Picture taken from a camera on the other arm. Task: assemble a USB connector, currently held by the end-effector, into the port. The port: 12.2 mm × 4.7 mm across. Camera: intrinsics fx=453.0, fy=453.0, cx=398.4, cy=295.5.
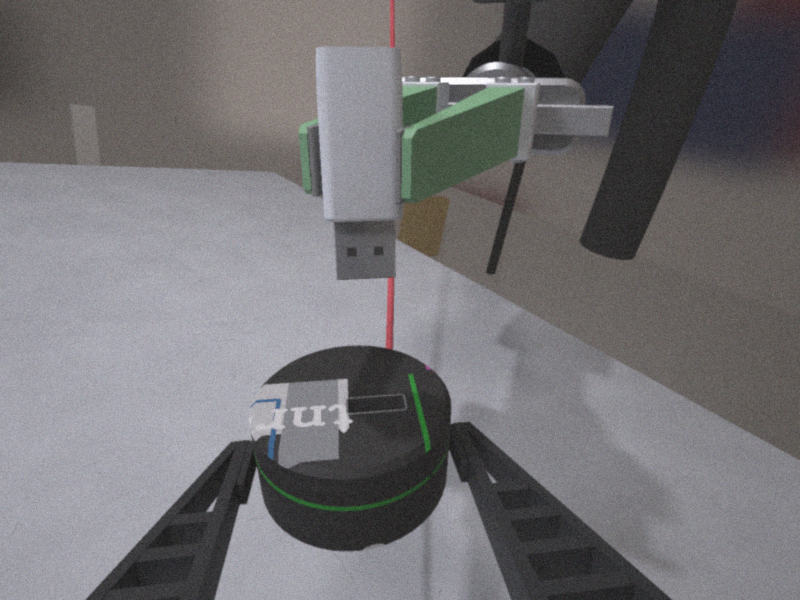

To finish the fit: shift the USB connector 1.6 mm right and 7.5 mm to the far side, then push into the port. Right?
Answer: Not yet. That move goes the wrong way. Tilt the USB connector's rear end 7° to the near side, pivoting on its tip. Move the USB connector 1.6 mm right and 7.5 mm to the near side. Then guide it straight in.
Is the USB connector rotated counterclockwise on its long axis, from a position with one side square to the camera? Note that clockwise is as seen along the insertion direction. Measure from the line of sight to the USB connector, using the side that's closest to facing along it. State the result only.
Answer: Yes
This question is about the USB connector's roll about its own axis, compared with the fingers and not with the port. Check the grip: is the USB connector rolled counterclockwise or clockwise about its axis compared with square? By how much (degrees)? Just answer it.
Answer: 26° counterclockwise
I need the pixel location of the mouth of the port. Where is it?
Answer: (376, 404)
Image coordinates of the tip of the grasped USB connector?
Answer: (365, 276)
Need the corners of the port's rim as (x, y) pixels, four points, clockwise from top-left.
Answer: (347, 399), (402, 395), (405, 409), (348, 413)
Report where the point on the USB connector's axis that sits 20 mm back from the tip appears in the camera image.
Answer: (362, 175)
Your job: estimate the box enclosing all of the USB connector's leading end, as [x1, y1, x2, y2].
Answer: [336, 271, 396, 280]
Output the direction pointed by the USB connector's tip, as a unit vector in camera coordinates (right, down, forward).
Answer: [0.01, 0.94, 0.33]
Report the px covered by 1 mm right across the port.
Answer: 4.6
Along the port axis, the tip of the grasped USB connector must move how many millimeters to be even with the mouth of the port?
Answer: 26.9 mm
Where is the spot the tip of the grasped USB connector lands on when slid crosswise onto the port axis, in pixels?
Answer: (373, 291)
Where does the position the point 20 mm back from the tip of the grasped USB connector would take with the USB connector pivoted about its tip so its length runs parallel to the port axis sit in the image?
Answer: (362, 177)
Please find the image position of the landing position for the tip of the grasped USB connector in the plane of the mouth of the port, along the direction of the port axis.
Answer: (368, 383)
